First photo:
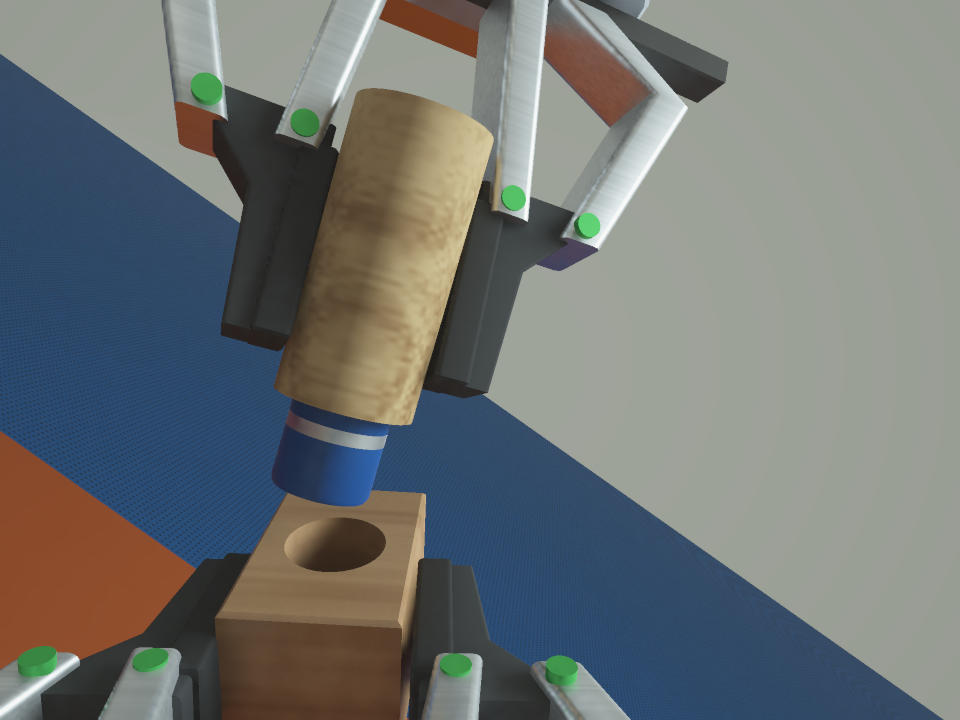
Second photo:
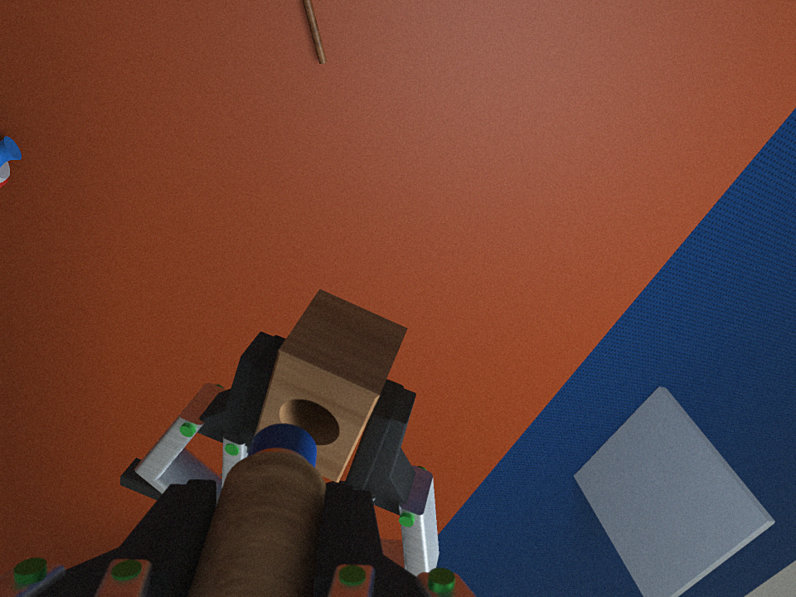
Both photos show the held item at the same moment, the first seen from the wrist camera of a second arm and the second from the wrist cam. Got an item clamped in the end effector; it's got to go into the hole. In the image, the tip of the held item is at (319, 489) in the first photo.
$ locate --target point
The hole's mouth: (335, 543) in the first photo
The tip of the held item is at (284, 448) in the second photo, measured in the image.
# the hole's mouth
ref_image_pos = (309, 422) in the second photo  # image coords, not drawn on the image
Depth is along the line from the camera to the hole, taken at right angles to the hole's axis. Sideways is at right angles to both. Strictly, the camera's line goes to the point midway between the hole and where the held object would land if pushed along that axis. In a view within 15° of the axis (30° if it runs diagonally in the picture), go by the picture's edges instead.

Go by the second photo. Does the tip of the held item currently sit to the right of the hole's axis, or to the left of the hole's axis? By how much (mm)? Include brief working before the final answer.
Tip at (284, 448), hole at (309, 422)
Gap along the axis ≈ 10.4 mm
Pushed straight in, it lands at (300, 419)
Its miss has a component of 9.7 px left
Scale that way ≈ 3.7 px/mm
Offset = 9.7 / 3.7 = 2.6 mm
So: Left, 2.6 mm
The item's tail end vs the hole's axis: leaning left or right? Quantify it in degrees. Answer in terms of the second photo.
Right, 12 degrees
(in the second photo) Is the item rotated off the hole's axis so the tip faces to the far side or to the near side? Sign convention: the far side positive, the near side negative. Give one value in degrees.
16
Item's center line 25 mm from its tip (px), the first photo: (359, 348)
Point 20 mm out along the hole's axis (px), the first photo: (335, 437)
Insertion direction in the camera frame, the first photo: [-0.05, 0.95, 0.30]
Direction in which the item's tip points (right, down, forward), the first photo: [-0.28, 0.96, 0.04]
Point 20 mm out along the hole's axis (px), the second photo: (277, 482)
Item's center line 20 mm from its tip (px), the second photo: (272, 507)
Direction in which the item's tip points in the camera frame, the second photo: [-0.04, -0.43, 0.90]
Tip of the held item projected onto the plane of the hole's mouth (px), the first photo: (320, 542)
